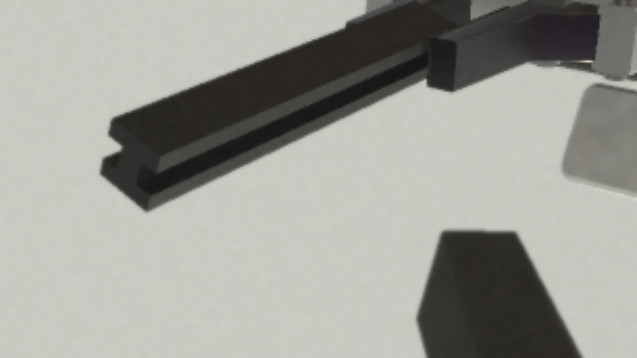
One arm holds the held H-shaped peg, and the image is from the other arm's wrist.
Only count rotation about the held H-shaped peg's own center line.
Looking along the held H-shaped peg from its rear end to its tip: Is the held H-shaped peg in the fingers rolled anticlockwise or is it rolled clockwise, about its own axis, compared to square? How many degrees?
19° anticlockwise
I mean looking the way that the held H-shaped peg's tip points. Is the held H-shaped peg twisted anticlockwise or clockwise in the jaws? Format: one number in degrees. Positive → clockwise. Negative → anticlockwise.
-19
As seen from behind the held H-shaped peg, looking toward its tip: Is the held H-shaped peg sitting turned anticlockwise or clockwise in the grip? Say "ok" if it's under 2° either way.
Anticlockwise
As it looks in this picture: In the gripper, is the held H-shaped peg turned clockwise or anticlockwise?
Clockwise
